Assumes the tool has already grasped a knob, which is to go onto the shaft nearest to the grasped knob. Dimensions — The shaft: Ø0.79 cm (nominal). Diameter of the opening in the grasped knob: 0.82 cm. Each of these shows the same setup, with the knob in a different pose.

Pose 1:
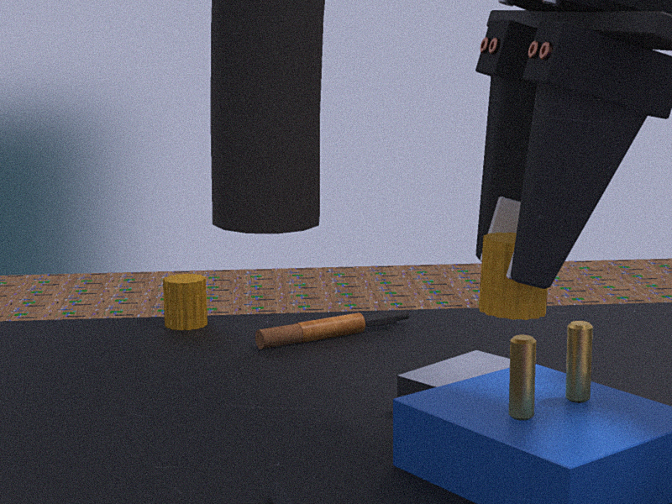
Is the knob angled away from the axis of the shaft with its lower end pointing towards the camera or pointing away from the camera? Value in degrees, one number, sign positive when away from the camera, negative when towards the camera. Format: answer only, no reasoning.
-1
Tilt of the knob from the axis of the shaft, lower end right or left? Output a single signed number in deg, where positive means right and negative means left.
-3
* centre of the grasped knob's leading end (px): (512, 311)
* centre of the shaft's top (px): (523, 337)

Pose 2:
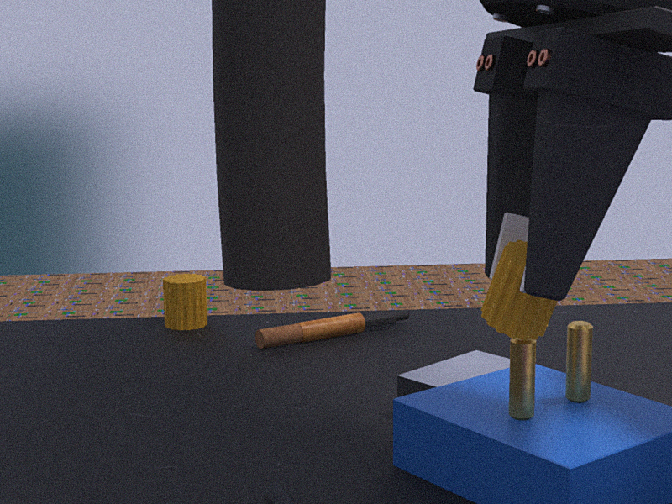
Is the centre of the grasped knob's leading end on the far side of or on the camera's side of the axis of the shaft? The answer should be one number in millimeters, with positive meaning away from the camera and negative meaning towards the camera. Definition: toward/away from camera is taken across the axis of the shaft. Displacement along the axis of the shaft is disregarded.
-0.9
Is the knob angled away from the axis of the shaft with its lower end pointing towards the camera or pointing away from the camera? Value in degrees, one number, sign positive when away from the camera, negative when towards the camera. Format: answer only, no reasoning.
15
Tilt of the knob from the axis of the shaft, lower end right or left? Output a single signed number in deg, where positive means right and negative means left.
-17
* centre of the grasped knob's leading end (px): (512, 320)
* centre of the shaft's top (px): (523, 337)

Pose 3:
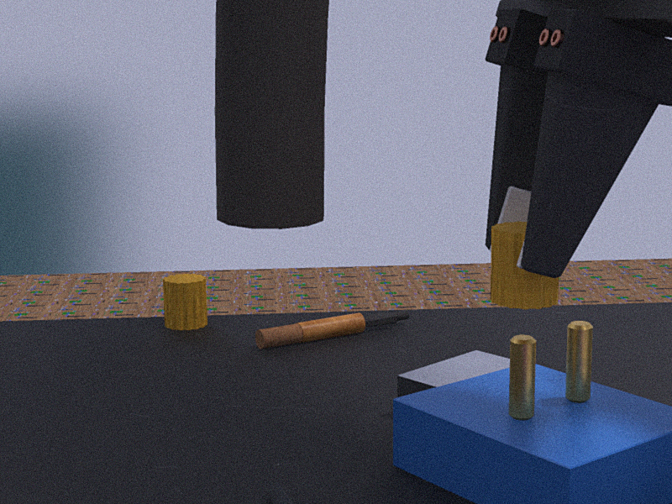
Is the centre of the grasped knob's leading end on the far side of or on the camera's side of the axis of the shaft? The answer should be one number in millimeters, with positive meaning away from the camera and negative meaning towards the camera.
0.0
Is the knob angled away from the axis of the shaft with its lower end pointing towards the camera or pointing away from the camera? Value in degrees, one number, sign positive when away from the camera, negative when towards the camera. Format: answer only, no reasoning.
0
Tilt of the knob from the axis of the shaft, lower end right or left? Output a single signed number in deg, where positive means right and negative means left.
0
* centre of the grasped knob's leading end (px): (524, 300)
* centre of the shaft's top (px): (523, 337)
